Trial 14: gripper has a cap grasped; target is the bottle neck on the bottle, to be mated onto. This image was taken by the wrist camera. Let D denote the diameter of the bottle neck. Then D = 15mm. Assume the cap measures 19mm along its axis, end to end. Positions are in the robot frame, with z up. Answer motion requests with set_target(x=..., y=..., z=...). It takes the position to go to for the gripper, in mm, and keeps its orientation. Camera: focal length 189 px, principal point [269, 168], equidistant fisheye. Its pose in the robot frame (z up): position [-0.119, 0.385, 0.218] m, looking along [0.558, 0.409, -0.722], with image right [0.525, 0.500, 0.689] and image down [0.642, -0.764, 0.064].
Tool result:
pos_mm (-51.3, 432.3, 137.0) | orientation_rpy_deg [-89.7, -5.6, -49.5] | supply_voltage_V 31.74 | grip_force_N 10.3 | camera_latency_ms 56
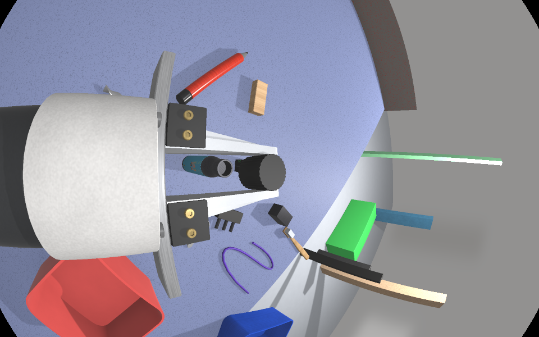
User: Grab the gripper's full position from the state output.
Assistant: (-51.3, 432.3, 137.0)
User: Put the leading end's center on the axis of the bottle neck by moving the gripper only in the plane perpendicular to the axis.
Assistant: set_target(x=-47.9, y=435.4, z=137.0)
